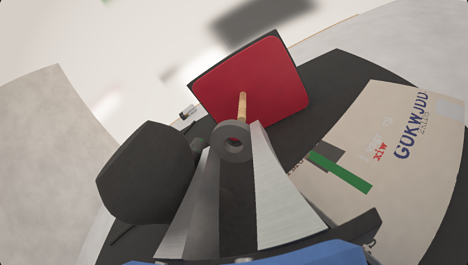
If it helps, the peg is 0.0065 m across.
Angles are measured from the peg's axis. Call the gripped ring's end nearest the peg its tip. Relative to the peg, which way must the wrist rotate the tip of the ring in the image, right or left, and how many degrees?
Left, 8 degrees
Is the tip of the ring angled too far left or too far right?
Too far right
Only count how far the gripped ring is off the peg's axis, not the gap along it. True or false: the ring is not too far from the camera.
False
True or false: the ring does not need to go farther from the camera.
True
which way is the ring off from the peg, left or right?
left
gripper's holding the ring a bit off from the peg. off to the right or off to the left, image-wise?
to the left
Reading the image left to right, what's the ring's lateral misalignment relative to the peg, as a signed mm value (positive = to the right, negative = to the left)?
-4 mm
